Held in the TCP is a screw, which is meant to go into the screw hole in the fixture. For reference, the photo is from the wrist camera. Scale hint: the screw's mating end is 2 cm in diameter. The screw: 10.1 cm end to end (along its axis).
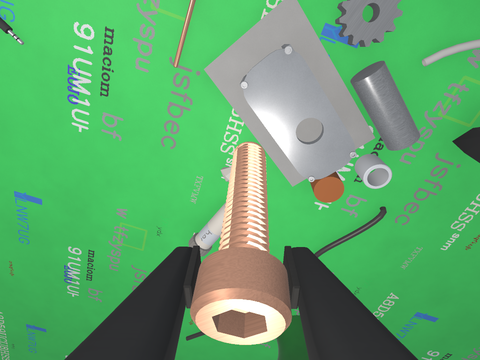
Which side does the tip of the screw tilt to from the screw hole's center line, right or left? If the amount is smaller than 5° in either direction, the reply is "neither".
neither
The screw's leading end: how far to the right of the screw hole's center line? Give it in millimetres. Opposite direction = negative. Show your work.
Tip at (249, 155), screw hole at (309, 131)
Gap along the axis ≈ 44.0 mm
Pushed straight in, it lands at (251, 133)
Its miss has a component of 57.0 px left
Scale that way ≈ 1.35 px/mm
Offset = 57.0 / 1.35 = 42.2 mm
Answer: -42.2
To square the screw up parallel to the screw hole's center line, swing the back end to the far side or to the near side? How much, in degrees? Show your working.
Tip at (249, 155)
50 mm back along its center line: (246, 210)
If it were straight, that would be at (245, 197)
The difference has a component of 13.6 px to the far side
At about 1.93 px/mm, that's 13.6 / 1.93 = 7.0 mm
Its back end leans asin(7.0 / 50) = 8° that way, so its tip points to the near side
Answer: near side, 8°
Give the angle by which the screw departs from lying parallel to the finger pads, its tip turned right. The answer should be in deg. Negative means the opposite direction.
3
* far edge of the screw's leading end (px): (253, 167)
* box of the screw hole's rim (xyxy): [295, 117, 323, 144]
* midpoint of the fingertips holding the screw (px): (242, 255)
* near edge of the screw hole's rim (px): (307, 118)
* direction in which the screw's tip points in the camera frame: [0.06, -0.57, 0.82]
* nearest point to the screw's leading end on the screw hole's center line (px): (321, 152)
